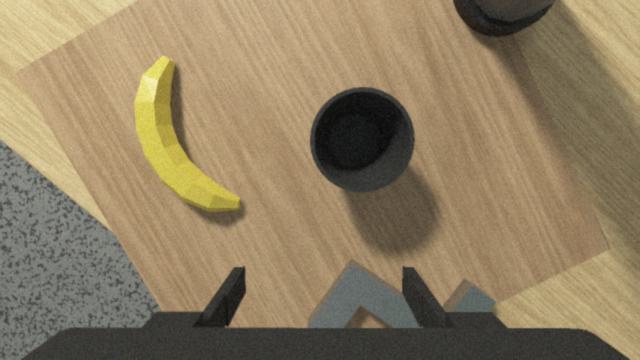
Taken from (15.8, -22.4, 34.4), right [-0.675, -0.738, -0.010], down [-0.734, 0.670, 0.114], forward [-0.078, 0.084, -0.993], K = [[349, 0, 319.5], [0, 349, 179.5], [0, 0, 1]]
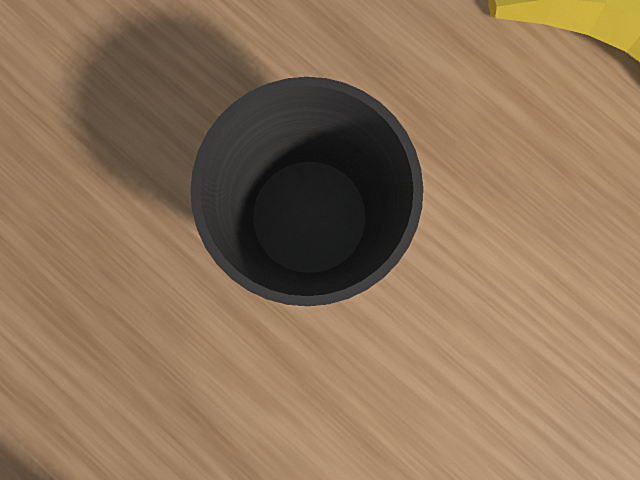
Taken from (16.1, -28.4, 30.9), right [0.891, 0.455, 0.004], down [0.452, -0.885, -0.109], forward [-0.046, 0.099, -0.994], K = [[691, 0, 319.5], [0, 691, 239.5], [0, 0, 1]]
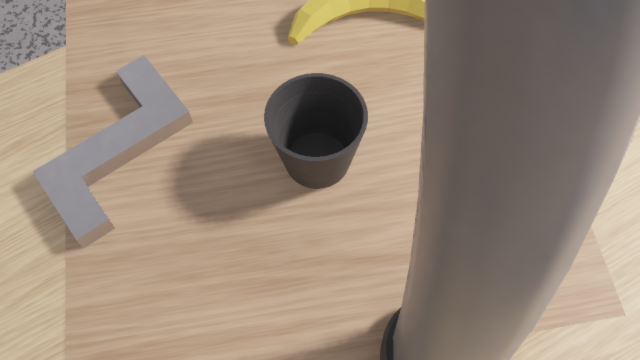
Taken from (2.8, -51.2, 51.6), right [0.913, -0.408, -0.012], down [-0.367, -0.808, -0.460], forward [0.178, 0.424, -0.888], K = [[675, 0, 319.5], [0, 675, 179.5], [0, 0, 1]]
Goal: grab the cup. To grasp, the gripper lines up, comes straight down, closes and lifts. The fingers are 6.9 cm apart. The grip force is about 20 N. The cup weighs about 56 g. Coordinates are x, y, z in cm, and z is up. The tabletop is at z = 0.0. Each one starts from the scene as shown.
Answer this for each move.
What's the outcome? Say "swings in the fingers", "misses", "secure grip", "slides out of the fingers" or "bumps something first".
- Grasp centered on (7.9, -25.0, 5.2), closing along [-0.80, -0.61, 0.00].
bumps something first
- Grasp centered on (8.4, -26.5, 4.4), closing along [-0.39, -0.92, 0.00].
bumps something first
